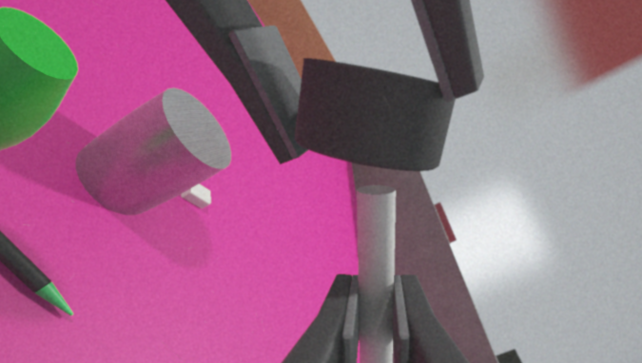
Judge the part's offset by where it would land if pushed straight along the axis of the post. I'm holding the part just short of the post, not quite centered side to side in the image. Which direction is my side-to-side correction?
Rightward.
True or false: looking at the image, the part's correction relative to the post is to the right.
True
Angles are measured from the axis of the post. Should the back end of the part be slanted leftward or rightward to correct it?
It should be slanted leftward.
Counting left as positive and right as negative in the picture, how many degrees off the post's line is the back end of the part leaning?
-10°
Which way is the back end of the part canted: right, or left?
It's canted right.
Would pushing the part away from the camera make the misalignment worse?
Yes
